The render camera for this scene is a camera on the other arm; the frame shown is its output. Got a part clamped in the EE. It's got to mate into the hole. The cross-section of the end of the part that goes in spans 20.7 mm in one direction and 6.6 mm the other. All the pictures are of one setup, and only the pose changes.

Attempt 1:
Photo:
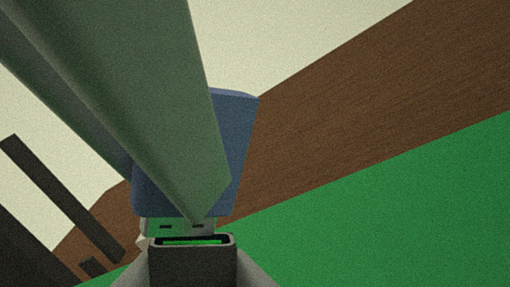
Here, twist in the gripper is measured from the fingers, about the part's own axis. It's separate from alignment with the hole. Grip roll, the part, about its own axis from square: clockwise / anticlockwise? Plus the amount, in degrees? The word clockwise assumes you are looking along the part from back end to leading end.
29 deg clockwise
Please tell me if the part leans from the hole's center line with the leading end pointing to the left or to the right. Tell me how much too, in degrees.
10 deg left
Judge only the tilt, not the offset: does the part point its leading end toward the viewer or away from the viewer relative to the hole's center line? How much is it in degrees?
9 deg away

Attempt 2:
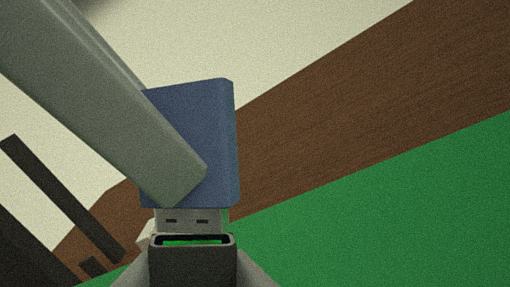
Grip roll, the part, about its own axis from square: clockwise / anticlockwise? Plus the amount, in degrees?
22 deg clockwise
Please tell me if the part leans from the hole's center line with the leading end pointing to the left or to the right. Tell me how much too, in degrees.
4 deg right
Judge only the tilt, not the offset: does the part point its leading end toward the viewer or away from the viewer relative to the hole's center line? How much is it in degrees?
6 deg toward

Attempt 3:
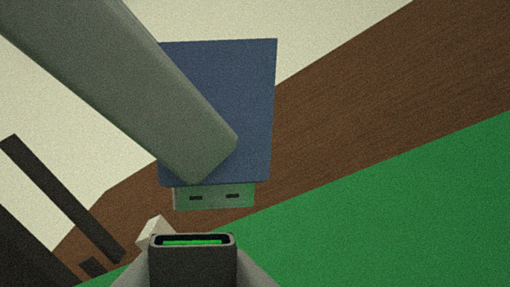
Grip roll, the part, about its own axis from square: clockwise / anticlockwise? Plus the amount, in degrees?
2 deg anticlockwise
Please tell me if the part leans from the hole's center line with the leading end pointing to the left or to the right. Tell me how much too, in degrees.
1 deg right
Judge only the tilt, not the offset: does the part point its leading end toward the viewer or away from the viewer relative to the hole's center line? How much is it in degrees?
7 deg away

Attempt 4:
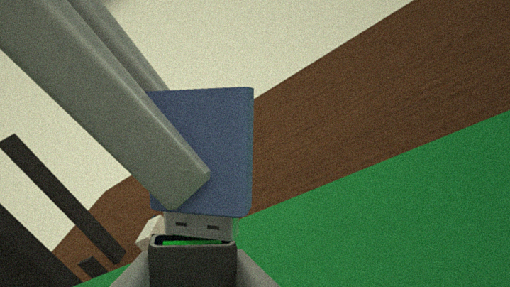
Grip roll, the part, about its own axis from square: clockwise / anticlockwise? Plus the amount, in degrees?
0 deg
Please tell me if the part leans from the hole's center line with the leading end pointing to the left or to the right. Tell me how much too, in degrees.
0 deg
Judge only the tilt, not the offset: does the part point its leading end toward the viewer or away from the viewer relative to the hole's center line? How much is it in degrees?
1 deg toward

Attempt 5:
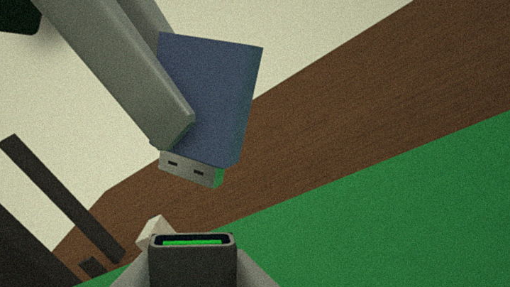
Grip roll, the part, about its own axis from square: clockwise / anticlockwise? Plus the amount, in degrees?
4 deg anticlockwise
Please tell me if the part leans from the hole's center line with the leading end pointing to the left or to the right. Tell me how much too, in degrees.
9 deg left
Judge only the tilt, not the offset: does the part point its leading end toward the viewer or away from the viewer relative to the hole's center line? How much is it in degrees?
10 deg away

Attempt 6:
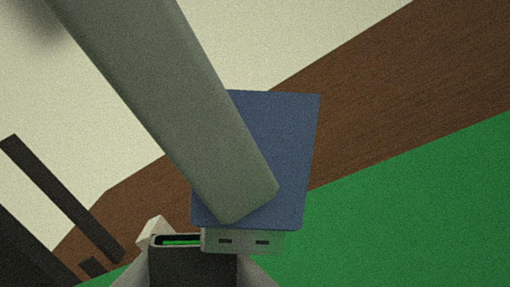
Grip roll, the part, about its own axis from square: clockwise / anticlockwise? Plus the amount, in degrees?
0 deg
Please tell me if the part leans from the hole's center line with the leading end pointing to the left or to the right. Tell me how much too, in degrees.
4 deg left
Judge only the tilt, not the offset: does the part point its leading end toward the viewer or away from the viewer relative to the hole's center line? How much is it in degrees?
2 deg toward

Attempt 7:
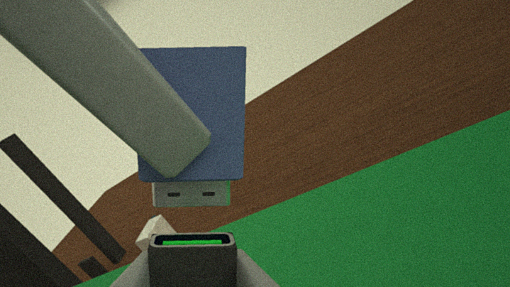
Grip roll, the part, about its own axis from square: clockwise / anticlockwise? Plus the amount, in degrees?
0 deg
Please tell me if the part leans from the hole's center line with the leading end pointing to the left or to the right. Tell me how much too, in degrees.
0 deg
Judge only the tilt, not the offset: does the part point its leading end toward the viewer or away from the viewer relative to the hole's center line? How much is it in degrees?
0 deg

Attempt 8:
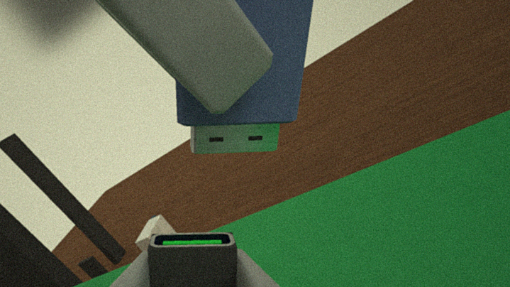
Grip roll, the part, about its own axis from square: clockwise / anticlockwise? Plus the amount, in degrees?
2 deg anticlockwise
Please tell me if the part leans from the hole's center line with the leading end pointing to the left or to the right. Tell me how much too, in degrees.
1 deg left
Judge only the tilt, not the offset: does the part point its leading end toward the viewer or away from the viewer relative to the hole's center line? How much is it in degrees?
13 deg away
